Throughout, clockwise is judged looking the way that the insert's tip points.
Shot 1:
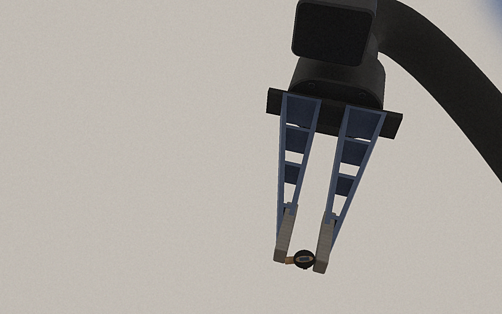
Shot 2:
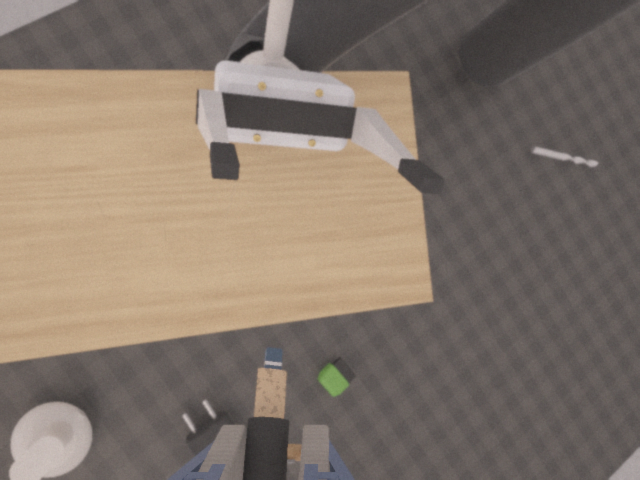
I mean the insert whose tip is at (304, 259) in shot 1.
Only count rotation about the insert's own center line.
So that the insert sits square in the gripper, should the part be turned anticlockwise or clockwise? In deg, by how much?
19° anticlockwise
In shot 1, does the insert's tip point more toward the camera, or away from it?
toward
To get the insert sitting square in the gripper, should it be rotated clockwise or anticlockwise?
anticlockwise
